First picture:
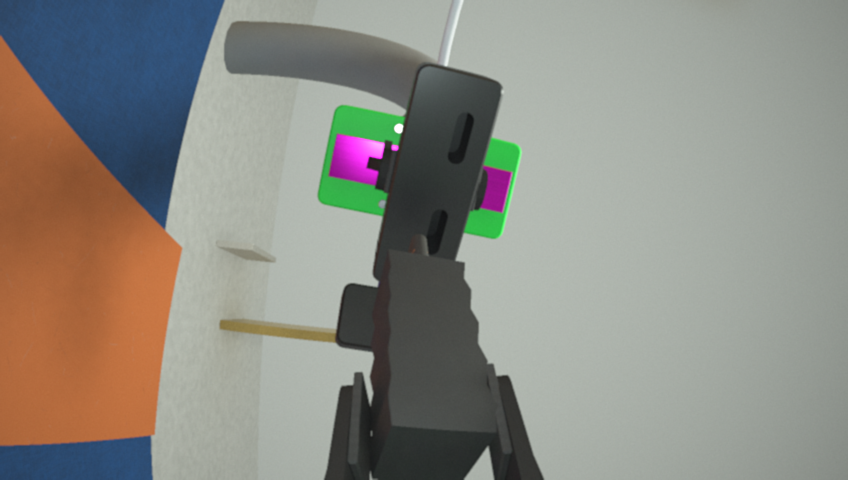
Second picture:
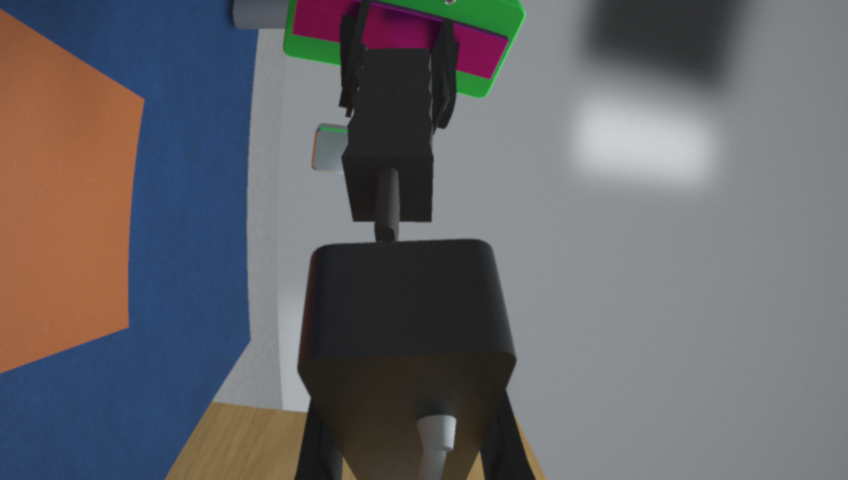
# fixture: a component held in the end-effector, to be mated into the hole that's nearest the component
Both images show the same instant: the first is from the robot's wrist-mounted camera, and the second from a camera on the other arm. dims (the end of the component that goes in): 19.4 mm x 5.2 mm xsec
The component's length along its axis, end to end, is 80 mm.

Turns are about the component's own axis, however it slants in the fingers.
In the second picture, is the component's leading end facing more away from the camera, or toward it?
toward

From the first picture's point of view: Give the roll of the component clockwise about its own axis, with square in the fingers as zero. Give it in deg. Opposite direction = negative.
+17

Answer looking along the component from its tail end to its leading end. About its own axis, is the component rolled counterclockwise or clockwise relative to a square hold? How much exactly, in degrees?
clockwise, 17 degrees

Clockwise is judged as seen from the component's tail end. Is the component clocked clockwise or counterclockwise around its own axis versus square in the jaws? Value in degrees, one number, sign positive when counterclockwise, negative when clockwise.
-17

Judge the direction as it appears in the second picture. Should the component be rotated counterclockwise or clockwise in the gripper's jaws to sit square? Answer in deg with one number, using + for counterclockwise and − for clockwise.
-17
